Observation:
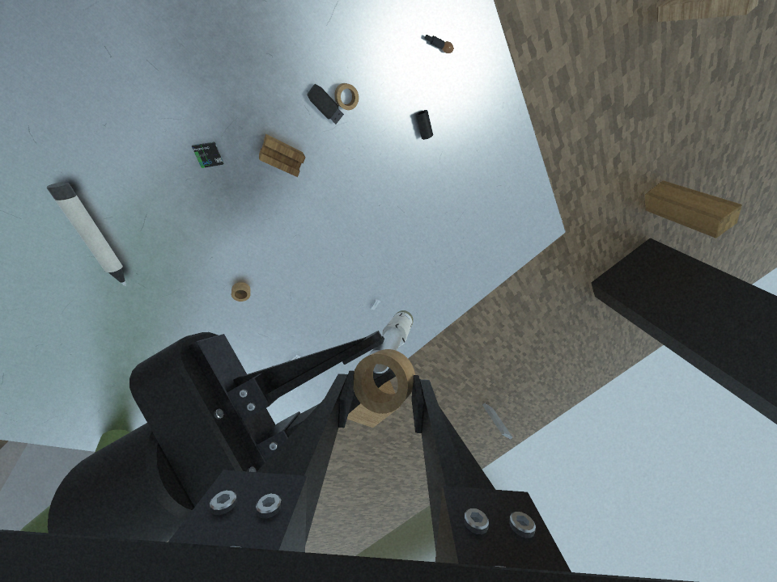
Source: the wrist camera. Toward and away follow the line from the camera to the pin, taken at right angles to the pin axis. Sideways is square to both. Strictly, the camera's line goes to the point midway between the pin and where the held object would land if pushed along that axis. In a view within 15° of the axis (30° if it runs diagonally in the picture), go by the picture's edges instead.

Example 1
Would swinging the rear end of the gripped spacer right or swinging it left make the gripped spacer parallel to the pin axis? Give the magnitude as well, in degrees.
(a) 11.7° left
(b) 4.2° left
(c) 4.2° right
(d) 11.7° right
d

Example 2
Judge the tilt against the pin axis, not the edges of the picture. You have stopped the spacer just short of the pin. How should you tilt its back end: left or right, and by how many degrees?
Right, 11.7°

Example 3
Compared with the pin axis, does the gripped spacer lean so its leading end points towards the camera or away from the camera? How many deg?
0.7° away
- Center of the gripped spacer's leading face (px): [389, 376]
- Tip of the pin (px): [378, 362]
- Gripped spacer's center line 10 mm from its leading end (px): [381, 381]
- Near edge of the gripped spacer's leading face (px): [401, 352]
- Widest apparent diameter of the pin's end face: 20 px
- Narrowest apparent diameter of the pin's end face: 19 px
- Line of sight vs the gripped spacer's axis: 22.8°
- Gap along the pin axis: 14.2 mm
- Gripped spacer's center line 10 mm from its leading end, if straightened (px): [386, 384]
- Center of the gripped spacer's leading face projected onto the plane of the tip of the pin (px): [393, 366]
